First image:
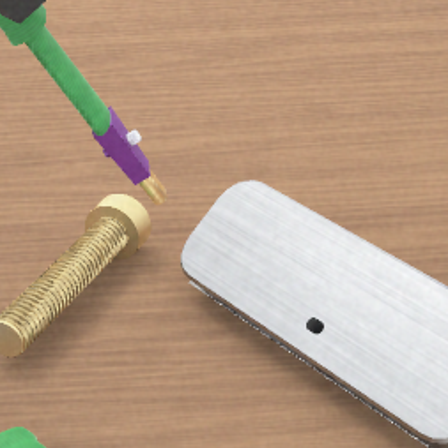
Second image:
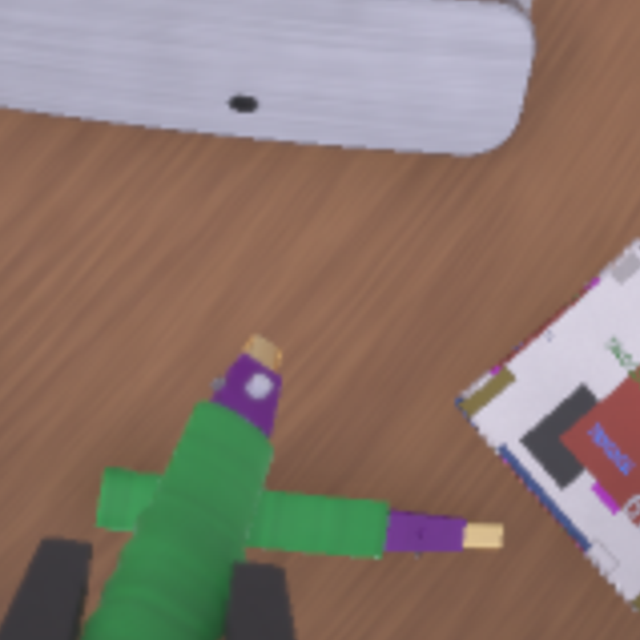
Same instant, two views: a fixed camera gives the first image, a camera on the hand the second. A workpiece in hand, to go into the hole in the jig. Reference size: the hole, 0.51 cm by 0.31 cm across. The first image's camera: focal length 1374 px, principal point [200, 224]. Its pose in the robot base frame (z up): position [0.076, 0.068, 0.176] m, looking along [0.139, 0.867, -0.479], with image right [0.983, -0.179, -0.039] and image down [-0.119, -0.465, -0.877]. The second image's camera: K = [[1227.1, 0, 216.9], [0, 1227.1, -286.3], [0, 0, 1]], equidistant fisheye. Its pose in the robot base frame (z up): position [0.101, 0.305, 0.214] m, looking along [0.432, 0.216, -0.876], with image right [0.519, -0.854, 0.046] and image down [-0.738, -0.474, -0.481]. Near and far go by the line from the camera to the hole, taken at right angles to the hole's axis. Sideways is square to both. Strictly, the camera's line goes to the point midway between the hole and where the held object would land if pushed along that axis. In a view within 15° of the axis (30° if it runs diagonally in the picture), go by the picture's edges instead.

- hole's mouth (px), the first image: [315, 325]
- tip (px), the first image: [160, 197]
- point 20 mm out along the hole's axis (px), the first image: [268, 284]
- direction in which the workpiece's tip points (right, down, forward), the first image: [0.52, 0.69, 0.51]
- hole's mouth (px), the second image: [243, 103]
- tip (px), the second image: [264, 349]
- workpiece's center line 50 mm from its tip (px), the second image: [169, 595]
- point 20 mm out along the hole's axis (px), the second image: [242, 165]
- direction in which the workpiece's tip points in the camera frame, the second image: [0.19, 0.03, 0.98]
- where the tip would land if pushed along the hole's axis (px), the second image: [262, 114]
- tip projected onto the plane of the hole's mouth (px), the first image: [320, 338]
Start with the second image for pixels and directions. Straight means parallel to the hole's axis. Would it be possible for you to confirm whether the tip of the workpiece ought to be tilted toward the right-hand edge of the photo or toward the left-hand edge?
It ought to be tilted toward the left-hand edge.
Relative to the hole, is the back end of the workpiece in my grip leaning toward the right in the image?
No
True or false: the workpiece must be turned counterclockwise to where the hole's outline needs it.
True
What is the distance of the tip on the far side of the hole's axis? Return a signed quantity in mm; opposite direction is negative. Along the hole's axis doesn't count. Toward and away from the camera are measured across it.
+2.0
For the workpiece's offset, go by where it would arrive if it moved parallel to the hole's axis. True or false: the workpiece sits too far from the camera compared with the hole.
True
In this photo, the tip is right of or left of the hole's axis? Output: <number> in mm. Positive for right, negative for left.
+3.1
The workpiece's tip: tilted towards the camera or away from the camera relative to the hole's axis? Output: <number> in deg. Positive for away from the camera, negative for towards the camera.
+12.1
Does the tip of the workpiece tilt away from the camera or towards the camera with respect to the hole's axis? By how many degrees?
away, 12.1 degrees
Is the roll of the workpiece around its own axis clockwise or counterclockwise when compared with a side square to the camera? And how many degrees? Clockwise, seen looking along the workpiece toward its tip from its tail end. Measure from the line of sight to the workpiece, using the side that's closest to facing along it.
Unclear from this view: somewhere between 38.0 degrees clockwise and 0.0 degrees. A closer look or another angle would help.
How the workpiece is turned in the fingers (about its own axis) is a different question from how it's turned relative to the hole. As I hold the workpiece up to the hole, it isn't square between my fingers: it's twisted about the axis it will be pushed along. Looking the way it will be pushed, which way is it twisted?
Clockwise
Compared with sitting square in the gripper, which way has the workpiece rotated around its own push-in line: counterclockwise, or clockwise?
It has rotated clockwise, by 28.8 degrees.
